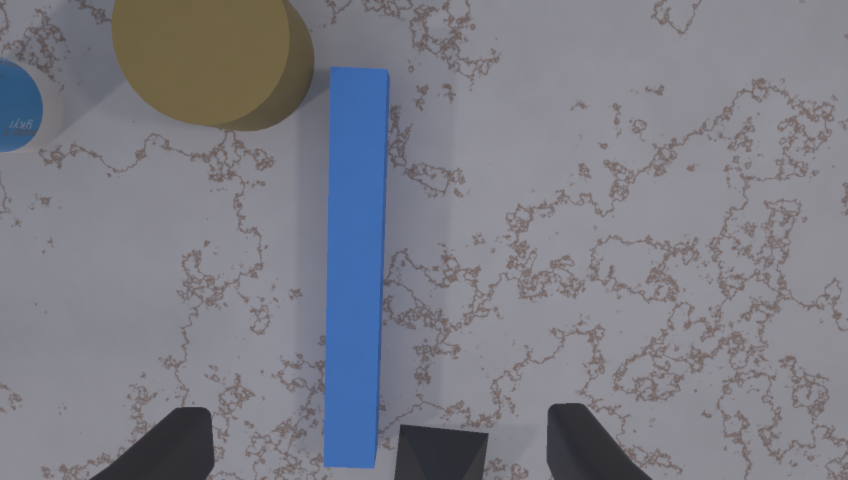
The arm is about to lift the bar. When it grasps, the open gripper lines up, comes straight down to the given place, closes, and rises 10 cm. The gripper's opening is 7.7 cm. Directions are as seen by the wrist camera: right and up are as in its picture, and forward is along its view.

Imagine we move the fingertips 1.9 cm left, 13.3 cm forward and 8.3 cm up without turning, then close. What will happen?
It's held firmly, and lifts cleanly.

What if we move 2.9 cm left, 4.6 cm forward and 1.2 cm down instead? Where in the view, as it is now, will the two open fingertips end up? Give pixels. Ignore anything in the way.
(176, 424) and (422, 421)

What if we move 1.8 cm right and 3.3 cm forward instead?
(317, 399) and (582, 396)
